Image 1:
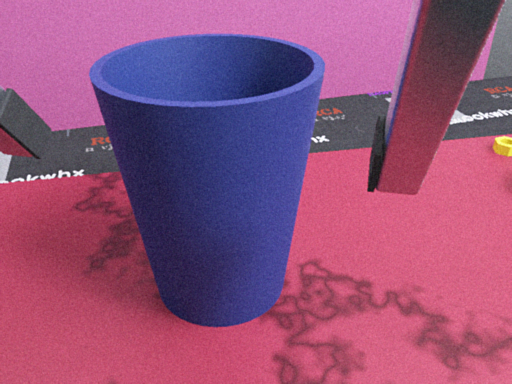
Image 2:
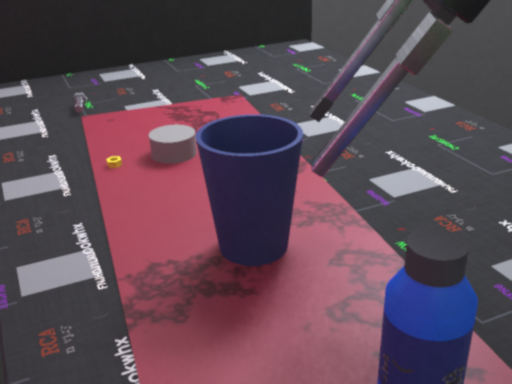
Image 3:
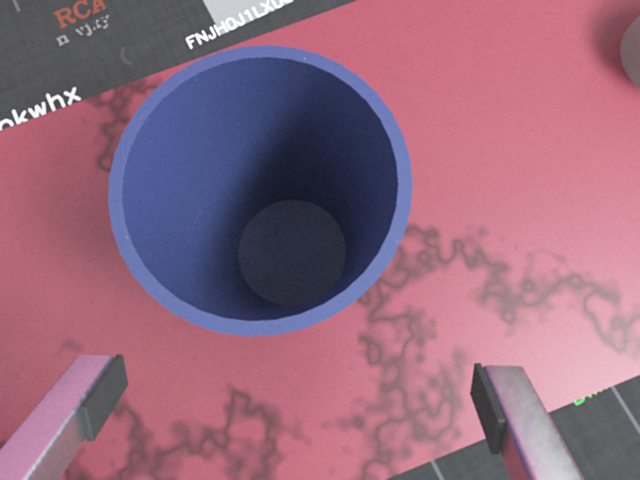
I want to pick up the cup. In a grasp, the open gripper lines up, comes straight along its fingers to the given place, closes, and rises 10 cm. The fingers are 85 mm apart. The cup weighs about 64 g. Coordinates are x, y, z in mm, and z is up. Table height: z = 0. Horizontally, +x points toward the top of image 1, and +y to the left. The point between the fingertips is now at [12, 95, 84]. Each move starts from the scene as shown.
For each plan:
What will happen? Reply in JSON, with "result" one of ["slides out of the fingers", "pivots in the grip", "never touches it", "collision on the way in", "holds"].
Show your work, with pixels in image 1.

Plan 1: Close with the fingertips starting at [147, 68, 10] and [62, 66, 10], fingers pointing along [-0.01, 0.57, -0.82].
Open fingertips: [278, 161] and [289, 256]
Their height above the table: 10 mm
Way in: a finger hits the cup at [287, 244].
Answer: {"result": "collision on the way in"}

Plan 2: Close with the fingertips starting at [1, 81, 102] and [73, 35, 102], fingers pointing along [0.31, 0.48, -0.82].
Open fingertips: [250, 103] and [389, 24]
Their height above the table: 102 mm
Way in: clear.
Between the pads: nothing. They close 10 mm short of it.
Answer: {"result": "never touches it"}

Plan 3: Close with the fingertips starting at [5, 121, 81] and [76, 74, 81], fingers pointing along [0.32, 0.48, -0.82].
Open fingertips: [92, 181] and [273, 83]
Their height above the table: 81 mm
Way in: a finger hits the cup at [309, 54].
Answer: {"result": "collision on the way in"}

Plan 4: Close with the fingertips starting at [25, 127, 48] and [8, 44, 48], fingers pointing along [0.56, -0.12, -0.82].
Open fingertips: [109, 238] and [384, 273]
Their height above the table: 48 mm
Way in: clear.
Between the pads: nothing. They close 3 mm to the side of it.
Answer: {"result": "never touches it"}
